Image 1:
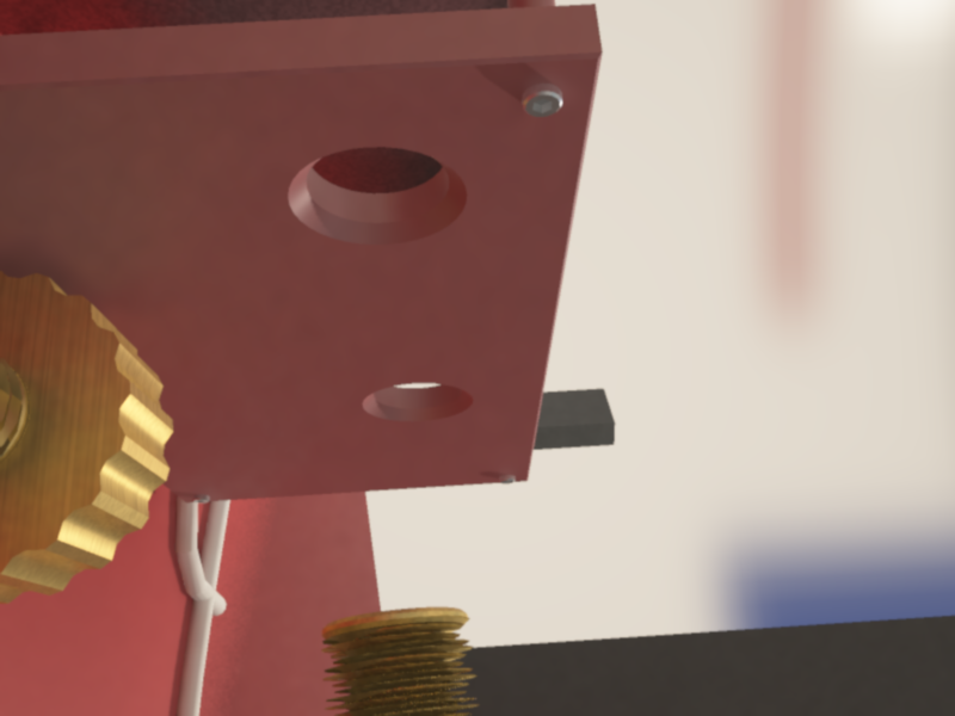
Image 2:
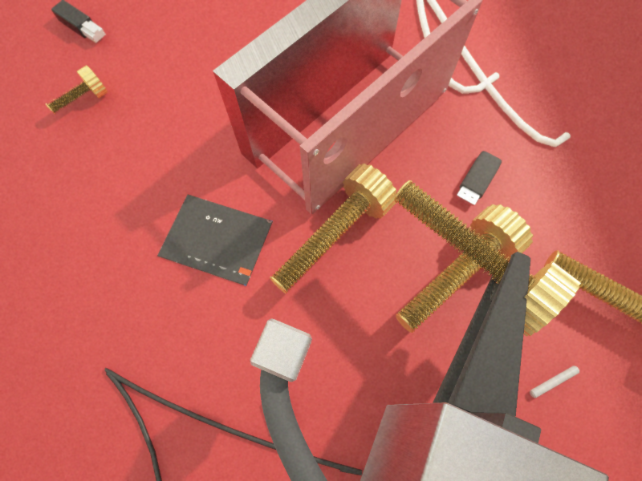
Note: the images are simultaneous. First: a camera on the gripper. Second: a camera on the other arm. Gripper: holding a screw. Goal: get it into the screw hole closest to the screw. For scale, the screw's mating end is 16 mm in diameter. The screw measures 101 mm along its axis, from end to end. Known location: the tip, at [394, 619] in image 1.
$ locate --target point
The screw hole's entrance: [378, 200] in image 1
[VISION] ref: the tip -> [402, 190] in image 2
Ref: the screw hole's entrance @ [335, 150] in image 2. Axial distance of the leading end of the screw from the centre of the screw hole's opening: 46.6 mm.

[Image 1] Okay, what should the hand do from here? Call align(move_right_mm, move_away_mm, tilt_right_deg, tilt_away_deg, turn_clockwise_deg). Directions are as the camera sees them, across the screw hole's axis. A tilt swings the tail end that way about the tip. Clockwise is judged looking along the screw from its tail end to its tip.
align(-0.6, -8.0, -3, 0, 0)
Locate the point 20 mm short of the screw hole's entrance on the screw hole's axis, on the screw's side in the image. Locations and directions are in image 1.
[382, 357]
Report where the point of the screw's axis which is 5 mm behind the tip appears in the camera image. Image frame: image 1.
[398, 668]
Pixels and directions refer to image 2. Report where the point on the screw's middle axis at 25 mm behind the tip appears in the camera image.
[435, 216]
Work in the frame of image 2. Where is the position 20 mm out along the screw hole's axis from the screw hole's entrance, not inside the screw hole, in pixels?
[359, 170]
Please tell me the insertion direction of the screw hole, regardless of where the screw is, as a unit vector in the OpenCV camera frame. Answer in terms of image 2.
[-0.71, -0.66, 0.24]
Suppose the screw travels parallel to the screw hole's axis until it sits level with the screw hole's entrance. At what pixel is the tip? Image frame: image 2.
[344, 142]
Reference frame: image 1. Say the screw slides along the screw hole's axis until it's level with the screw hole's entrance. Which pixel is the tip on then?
[384, 235]
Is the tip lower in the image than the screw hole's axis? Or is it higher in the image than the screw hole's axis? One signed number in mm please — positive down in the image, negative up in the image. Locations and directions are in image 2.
-7
